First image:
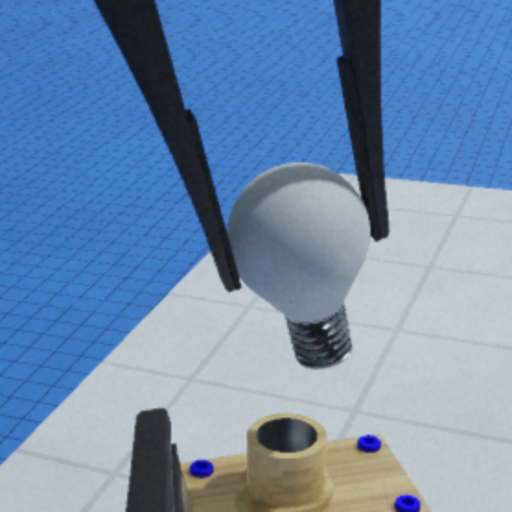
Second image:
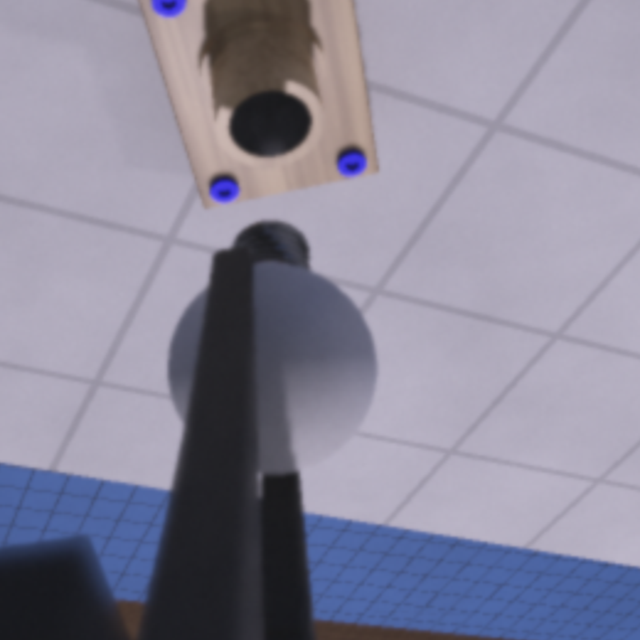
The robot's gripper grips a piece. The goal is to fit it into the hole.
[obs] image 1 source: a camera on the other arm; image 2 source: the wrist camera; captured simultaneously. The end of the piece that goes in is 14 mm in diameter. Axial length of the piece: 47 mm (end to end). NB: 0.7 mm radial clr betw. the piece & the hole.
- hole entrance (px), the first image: (286, 434)
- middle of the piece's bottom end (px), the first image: (324, 352)
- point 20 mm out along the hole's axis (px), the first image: (287, 365)
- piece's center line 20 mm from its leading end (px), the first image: (308, 281)
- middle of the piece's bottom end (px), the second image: (270, 252)
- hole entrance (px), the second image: (270, 124)
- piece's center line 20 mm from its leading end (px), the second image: (271, 320)
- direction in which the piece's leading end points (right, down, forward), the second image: [0.00, -0.55, 0.84]
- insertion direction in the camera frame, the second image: [-0.09, -0.72, 0.69]
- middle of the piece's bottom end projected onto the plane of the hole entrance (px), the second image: (256, 160)
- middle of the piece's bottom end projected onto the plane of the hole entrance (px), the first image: (320, 439)
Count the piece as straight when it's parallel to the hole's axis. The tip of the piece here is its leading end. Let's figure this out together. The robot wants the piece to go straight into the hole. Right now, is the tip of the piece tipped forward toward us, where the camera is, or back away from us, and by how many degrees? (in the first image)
Back away from us, 7 degrees.
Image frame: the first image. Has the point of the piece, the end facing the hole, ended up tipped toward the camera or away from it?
Away from it
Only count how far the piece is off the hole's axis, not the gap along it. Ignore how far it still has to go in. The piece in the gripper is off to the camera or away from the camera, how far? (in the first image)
To the camera, 1.5 mm.
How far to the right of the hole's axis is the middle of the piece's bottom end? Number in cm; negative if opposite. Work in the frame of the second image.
-0.34
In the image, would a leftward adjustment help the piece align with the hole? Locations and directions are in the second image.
No
